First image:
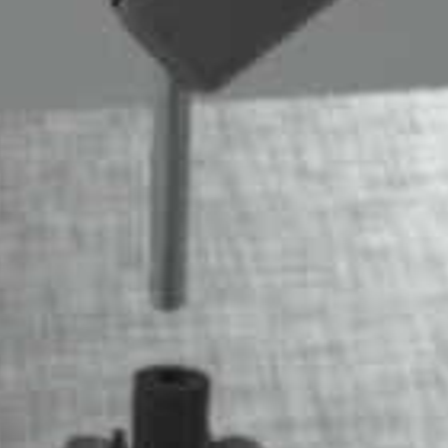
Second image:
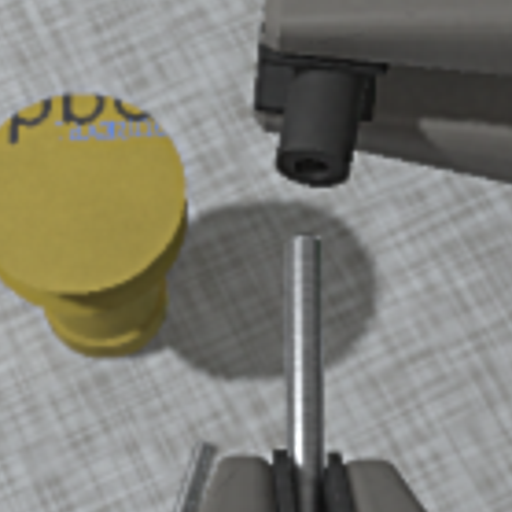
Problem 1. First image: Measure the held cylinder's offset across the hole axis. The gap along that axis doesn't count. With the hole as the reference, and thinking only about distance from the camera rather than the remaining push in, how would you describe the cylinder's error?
Closer to the camera than the target
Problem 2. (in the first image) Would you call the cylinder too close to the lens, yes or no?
Yes
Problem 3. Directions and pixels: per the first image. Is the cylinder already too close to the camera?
Yes
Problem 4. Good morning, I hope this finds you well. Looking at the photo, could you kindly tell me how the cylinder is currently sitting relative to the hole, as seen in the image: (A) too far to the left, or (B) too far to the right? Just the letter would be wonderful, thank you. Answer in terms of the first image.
A
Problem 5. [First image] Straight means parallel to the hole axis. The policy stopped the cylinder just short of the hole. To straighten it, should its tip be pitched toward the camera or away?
Its tip should be pitched toward the camera.
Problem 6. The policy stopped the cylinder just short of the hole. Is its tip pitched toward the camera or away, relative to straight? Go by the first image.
Its tip is pitched away from the camera.
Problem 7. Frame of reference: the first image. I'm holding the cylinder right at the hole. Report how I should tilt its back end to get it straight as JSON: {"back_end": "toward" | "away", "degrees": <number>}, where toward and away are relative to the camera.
{"back_end": "away", "degrees": 10}
